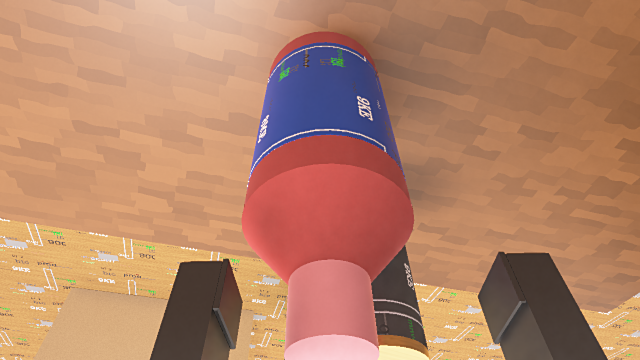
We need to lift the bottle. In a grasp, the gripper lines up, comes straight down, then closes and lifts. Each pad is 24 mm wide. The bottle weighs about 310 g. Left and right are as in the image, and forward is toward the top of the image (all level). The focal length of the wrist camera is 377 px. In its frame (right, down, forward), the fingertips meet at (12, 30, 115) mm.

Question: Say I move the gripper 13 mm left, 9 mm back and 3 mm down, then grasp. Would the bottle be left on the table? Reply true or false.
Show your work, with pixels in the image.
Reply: Open fingertips: (202, 288) and (434, 282)
Their height above the table: 141 mm
Way in: clear.
The fingers overlap it by 21 mm from their tips.
Width at the pads: 27 mm
Once gripped, the pads press on it head-on.
Weight: about 310 g
Center of mass: (325, 153), 4 mm horizontally from the middle of where it's gripped
The pads can hold that.
Answer: false

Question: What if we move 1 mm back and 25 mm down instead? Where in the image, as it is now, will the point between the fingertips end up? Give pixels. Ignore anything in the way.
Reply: (354, 218)

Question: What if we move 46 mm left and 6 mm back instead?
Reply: (213, 290)

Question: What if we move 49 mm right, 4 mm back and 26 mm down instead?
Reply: (489, 221)

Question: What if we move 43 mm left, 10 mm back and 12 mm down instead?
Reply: (229, 265)

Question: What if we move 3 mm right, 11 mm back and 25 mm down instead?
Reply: (360, 237)

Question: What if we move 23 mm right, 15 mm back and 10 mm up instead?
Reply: (432, 330)
